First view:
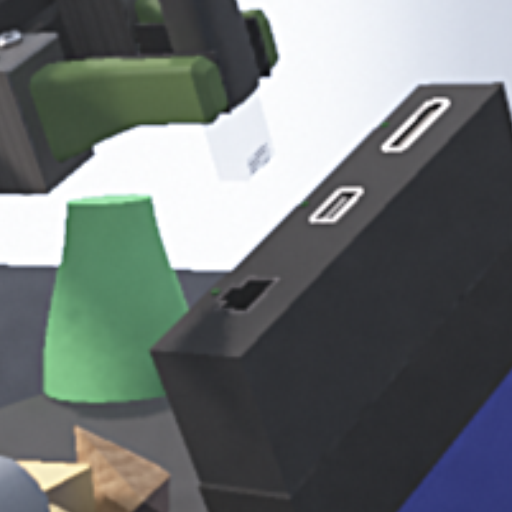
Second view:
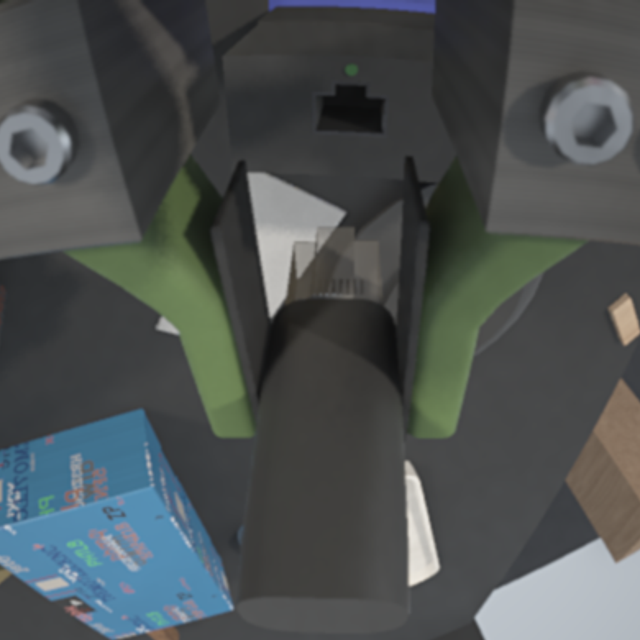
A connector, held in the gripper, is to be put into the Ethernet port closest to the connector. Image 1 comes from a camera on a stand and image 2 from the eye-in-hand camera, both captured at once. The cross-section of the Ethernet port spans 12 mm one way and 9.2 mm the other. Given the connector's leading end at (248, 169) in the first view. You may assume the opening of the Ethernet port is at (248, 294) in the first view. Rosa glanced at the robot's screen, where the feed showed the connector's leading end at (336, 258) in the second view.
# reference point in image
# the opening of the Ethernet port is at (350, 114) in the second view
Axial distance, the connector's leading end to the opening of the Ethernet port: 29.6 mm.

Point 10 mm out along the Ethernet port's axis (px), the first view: (233, 253)
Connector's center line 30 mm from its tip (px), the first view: (205, 24)
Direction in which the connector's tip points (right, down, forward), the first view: [0.26, 0.81, 0.53]
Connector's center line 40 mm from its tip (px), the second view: (326, 523)
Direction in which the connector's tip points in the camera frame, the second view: [0.04, -0.77, 0.64]
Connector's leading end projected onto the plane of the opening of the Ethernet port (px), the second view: (346, 169)
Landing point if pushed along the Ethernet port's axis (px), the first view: (290, 298)

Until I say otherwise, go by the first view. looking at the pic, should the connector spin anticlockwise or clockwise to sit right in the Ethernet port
clockwise

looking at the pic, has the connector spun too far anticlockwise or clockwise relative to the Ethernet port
anticlockwise

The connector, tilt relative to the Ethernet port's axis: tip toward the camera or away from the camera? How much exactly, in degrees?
Toward, 1°

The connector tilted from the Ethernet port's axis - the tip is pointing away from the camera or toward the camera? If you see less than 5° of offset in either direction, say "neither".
neither

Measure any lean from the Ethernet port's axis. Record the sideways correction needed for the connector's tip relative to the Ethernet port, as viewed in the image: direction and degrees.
Right, 2°

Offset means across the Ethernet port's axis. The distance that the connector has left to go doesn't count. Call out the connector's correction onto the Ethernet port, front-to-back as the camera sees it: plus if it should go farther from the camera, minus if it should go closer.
+7.8 mm

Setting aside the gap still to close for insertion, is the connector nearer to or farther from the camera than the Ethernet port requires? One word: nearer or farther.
nearer

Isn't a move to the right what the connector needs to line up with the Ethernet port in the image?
No

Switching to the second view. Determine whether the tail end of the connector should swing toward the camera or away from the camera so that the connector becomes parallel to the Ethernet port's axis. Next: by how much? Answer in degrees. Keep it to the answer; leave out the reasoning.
0°
